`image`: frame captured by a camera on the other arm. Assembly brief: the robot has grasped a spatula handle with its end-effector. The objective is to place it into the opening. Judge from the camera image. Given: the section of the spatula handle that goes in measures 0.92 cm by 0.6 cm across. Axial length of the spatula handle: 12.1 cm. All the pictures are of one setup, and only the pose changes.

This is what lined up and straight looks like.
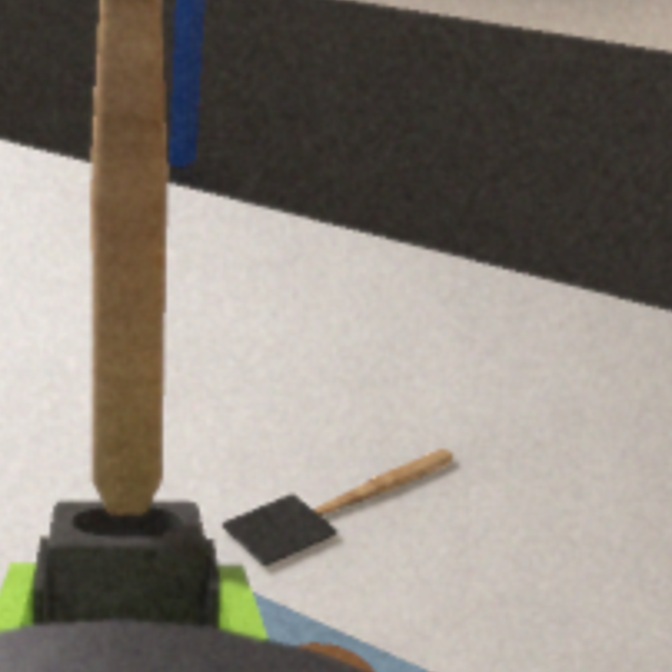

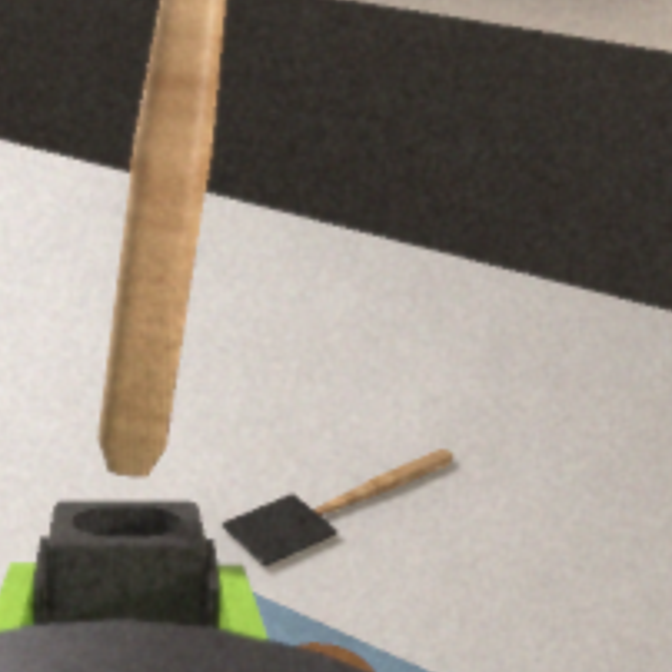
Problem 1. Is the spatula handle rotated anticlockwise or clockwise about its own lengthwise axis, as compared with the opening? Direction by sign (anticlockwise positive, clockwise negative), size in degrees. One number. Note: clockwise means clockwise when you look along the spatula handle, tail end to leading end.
-3
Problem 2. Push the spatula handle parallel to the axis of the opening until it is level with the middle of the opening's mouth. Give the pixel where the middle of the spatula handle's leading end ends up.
(127, 516)

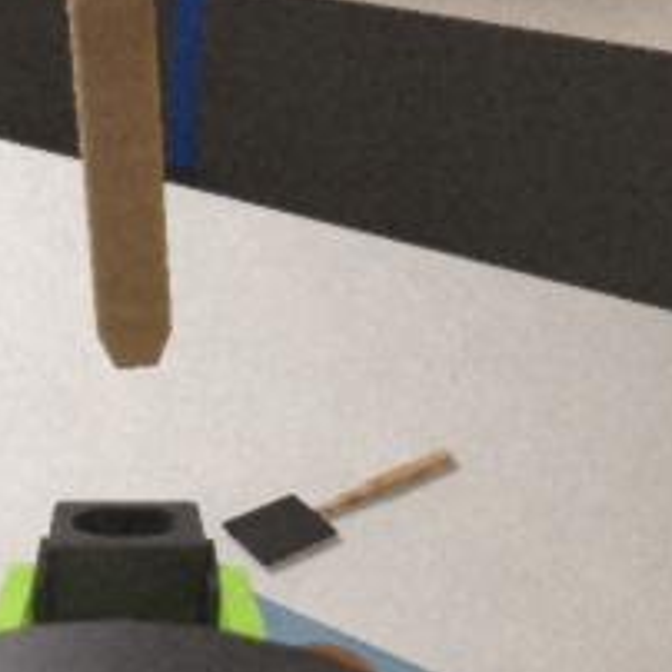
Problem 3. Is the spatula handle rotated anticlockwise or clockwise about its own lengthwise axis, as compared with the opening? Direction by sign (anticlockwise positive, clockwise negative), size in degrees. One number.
-1
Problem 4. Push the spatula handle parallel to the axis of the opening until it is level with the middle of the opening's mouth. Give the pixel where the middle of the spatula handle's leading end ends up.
(134, 532)

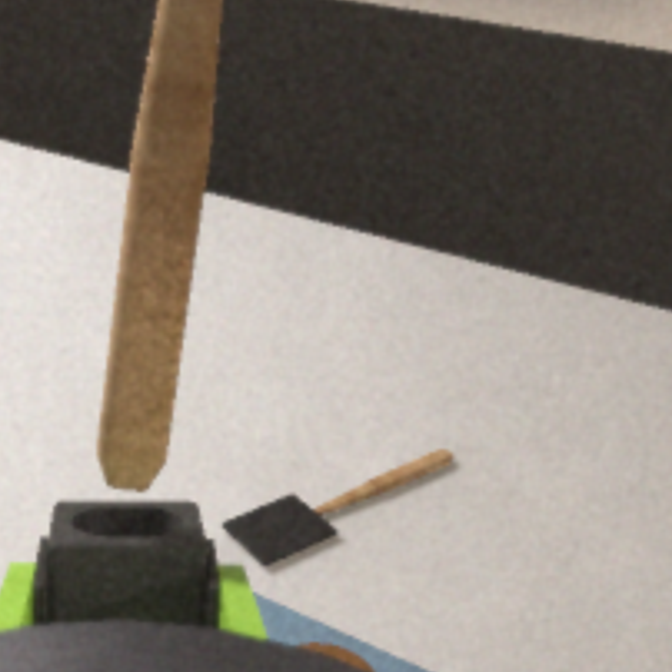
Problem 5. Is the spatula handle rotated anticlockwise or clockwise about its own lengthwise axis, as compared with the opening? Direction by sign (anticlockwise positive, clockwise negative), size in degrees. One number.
-1
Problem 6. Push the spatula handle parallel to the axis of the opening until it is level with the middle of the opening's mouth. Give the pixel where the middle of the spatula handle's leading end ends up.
(126, 525)

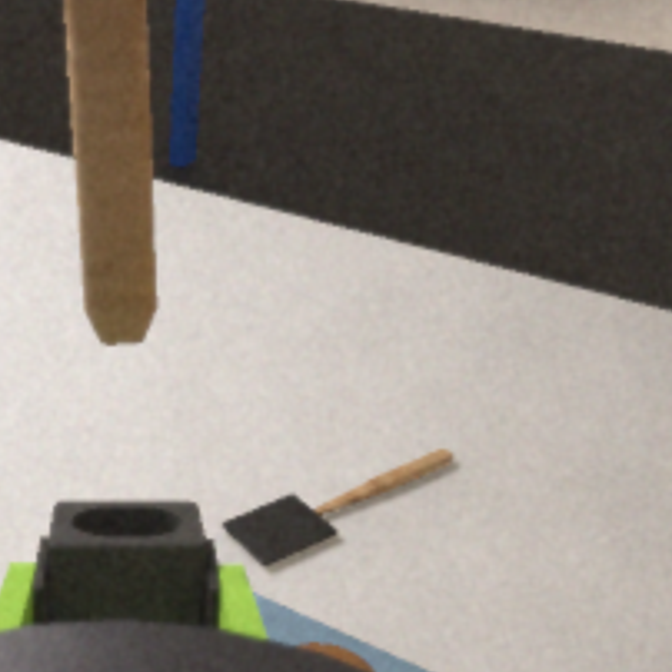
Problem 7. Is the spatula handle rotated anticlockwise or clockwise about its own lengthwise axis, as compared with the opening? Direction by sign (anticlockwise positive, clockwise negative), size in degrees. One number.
3
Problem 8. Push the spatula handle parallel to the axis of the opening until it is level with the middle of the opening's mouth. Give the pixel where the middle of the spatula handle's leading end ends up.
(121, 517)

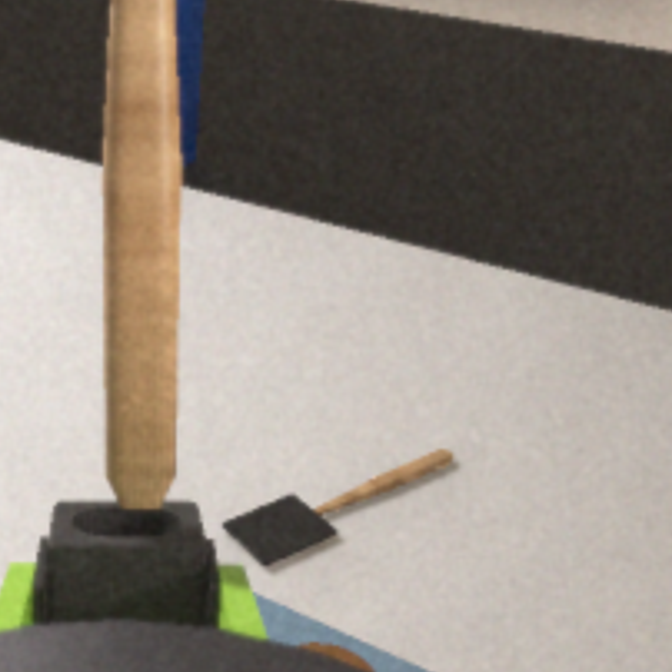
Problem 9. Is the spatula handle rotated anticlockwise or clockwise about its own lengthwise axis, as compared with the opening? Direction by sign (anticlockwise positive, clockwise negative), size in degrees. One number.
0
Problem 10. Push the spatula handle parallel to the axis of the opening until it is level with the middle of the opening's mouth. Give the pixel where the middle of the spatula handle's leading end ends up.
(140, 526)
